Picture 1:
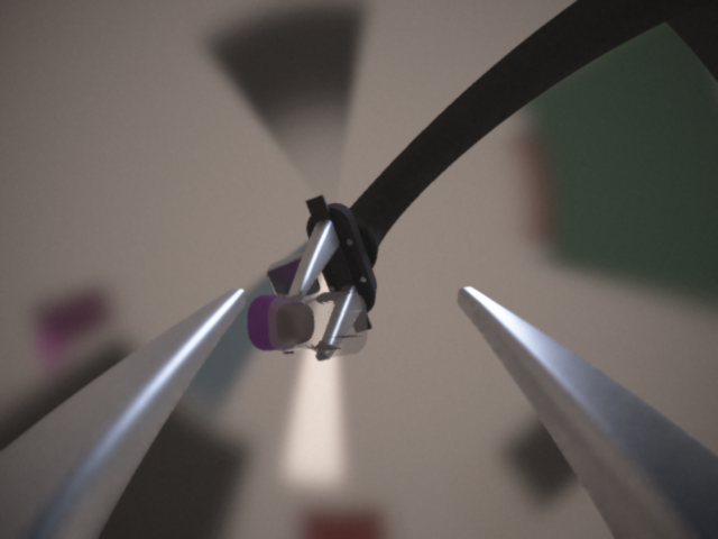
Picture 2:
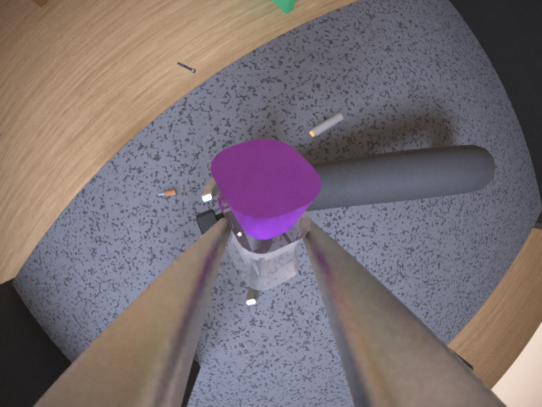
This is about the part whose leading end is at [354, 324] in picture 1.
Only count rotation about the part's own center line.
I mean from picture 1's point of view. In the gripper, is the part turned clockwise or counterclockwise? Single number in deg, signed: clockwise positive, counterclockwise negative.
+28

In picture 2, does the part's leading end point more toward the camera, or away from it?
away
